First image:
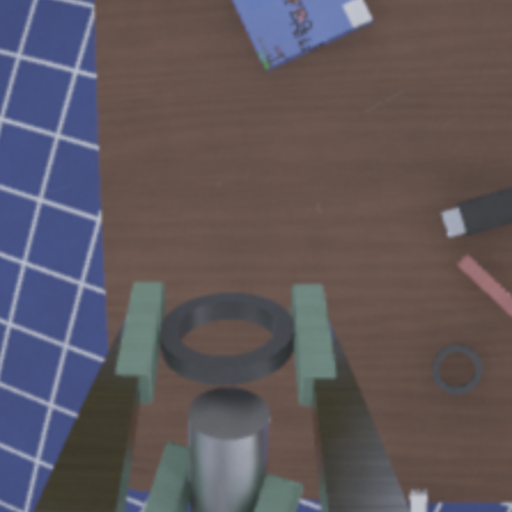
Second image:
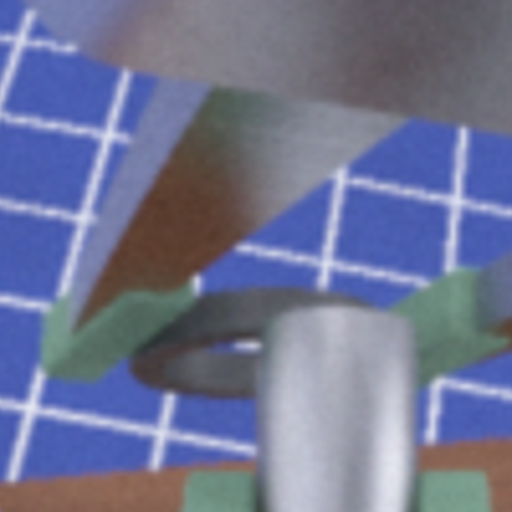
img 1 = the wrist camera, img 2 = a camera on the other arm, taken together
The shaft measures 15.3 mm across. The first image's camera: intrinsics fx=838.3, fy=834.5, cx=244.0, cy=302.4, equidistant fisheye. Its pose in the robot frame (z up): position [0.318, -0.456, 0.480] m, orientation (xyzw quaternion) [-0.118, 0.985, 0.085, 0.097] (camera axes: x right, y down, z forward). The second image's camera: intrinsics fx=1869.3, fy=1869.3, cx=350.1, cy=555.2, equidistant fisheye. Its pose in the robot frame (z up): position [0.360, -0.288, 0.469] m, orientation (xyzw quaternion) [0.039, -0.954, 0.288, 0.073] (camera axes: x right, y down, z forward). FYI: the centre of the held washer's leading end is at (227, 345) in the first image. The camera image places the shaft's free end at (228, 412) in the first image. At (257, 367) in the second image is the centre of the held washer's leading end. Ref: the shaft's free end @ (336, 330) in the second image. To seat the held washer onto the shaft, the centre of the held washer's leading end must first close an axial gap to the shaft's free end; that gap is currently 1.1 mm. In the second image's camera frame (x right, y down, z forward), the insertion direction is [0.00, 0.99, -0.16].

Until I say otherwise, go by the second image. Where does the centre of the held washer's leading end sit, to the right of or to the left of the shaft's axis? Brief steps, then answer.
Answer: Leading end at (257, 367), shaft at (336, 330)
Gap along the axis ≈ 1.1 mm
Pushed straight on, it lands at (257, 377)
Its miss has a component of 78.9 px left
Scale that way ≈ 9.86 px/mm
Offset = 78.9 / 9.86 = 8.0 mm
So: left

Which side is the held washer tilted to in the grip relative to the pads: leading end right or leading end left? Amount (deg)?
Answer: Hard to tell from this view: probably between 0° and 30° right. A closer look or another angle would help.

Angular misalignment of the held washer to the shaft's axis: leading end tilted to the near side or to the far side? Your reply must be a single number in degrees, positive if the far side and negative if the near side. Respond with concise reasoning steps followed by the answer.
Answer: Leading end at (257, 367)
10 mm back along its center line: (253, 278)
If it were straight, that would be at (258, 278)
The difference has a component of 0.0 px to the near side
At about 2.84 px/mm, that's 0.0 / 2.84 = 0.0 mm
Its back end leans asin(0.0 / 10) = 0° that way
So: 0

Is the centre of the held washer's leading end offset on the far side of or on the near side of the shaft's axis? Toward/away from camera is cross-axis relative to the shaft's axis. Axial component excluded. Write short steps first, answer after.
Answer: The second image: leading end at (257, 367), shaft at (336, 330)
The first image: leading end at (227, 345), shaft at (228, 412)
Let g be the gap along the axis, d the offset away from the second image's camera, and s the offset to the right in the second image
s ≈ -8.0 mm
In the second image it looks -4.0 mm out along the axis: 0.96 g - 0.28 d - 0.01 s = -4.0
In the first image it looks 13.8 mm out along the axis: 0.76 g + 0.6 d - 0.25 s = 13.8
Solving: g = 1.1 mm, d = 18.3 mm
So: far side

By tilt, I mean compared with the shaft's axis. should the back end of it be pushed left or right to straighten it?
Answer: right

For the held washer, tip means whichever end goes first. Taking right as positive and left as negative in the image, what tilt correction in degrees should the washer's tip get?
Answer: -3°
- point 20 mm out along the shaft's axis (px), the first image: (229, 325)
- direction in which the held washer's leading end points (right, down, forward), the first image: [0.04, 0.85, 0.53]
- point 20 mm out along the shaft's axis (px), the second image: (337, 138)
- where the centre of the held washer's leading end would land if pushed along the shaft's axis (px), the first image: (227, 350)
